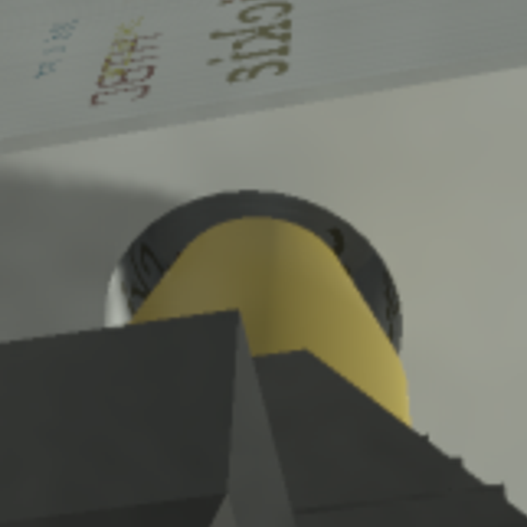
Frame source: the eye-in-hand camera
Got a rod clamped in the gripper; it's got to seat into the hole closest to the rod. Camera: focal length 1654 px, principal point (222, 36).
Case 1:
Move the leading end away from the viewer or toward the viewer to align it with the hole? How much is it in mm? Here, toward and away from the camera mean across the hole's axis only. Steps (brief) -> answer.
Leading end at (258, 290), hole at (252, 325)
Gap along the axis ≈ 2.1 mm
Pushed straight in, it lands at (259, 276)
Its miss has a component of 49.7 px toward the viewer
Scale that way ≈ 12.42 px/mm
Offset = 49.7 / 12.42 = 4.0 mm
So: 4.0 mm away
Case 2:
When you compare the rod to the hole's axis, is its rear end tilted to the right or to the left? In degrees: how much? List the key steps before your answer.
Leading end at (258, 290)
10 mm back along its center line: (254, 384)
If it were straight, that would be at (252, 366)
The difference has a component of 3.5 px to the right
At about 15.63 px/mm, that's 3.5 / 15.63 = 0.2 mm
Its rear end leans asin(0.2 / 10) = 1° that way, so its leading end points to the left
So: 1° right
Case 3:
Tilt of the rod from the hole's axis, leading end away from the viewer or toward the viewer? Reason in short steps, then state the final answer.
Leading end at (258, 290)
10 mm back along its center line: (254, 384)
If it were straight, that would be at (252, 366)
The difference has a component of 18.1 px away from the viewer
At about 13.56 px/mm, that's 18.1 / 13.56 = 1.3 mm
Its rear end leans asin(1.3 / 10) = 7° that way, so its leading end points toward the viewer
So: Toward
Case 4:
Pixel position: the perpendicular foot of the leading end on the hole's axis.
(251, 340)
